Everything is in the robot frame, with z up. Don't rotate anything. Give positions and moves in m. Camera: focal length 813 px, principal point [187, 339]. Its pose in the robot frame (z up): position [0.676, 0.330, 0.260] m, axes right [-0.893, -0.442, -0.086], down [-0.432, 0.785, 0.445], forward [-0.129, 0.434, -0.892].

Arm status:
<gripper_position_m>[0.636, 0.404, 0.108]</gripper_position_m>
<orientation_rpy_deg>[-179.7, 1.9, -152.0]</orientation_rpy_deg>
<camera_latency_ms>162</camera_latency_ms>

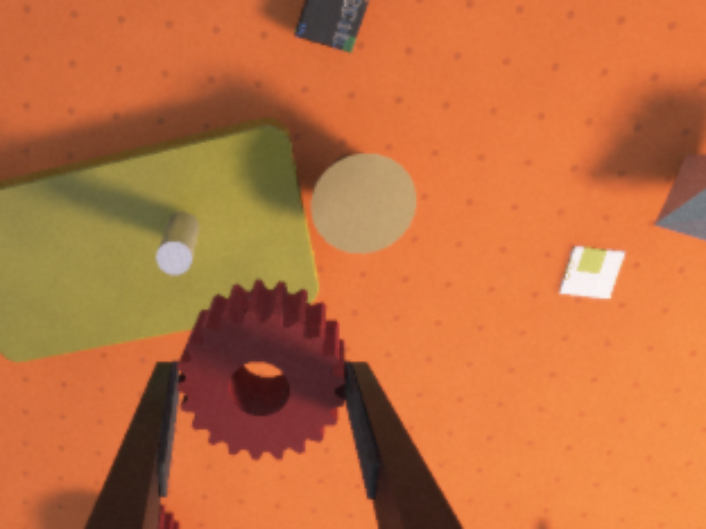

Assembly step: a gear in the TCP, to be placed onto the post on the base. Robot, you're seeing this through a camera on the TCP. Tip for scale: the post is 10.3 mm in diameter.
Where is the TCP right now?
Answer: [0.636, 0.404, 0.108]
